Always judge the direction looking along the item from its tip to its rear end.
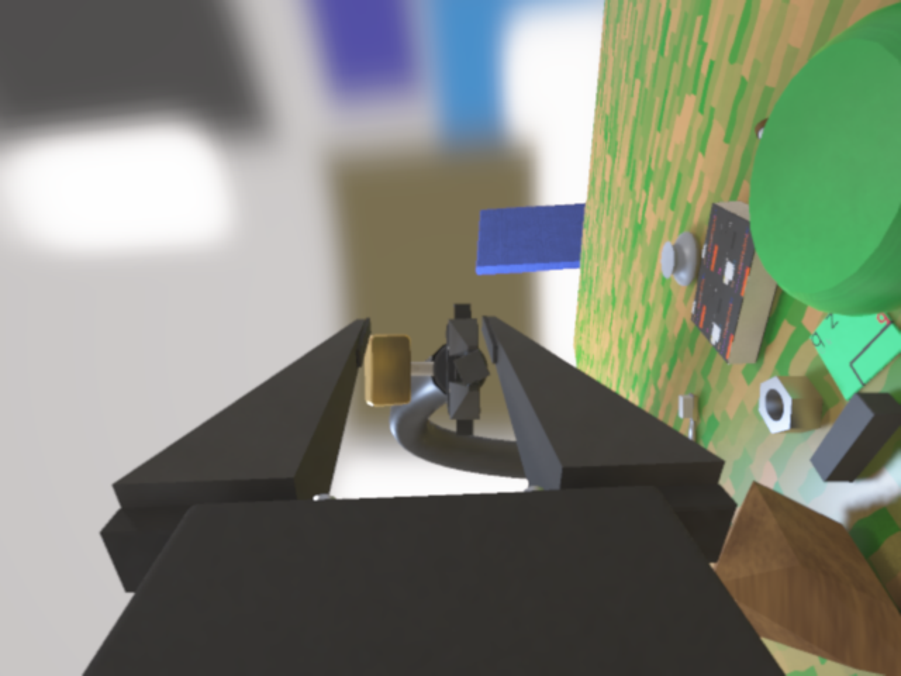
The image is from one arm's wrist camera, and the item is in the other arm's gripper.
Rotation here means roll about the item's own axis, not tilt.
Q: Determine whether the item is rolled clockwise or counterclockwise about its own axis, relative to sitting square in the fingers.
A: counterclockwise
